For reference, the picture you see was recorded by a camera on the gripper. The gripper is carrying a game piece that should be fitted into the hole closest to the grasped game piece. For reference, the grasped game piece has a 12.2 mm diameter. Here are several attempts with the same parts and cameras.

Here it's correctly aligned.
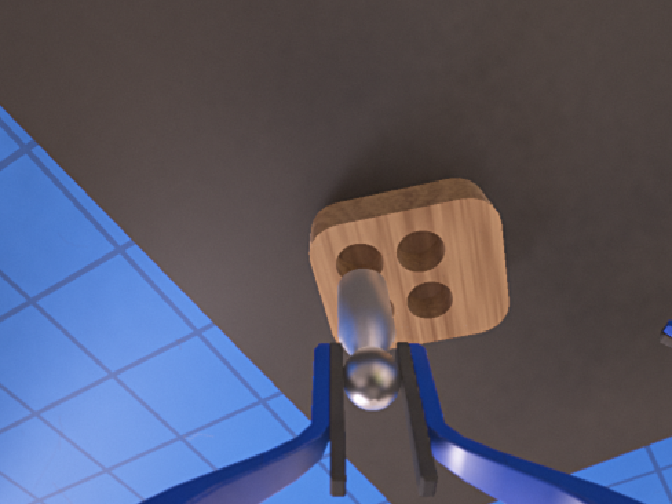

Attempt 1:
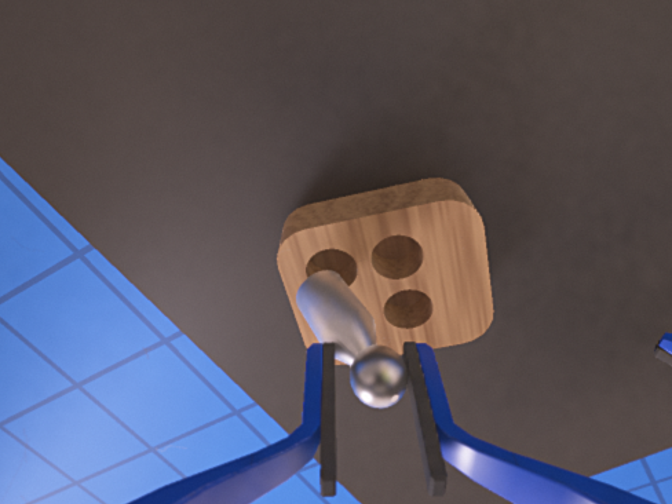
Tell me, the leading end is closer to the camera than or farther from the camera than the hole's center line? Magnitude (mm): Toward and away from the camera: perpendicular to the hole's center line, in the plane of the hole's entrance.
2.6 mm farther
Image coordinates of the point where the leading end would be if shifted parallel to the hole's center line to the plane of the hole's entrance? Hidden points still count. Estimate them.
(319, 279)

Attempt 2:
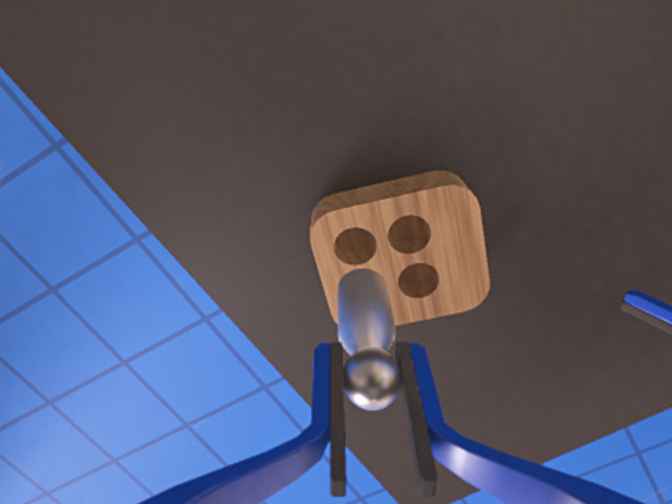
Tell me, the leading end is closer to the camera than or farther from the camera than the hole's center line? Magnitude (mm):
1.9 mm closer
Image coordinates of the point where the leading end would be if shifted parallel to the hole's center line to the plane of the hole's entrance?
(355, 241)
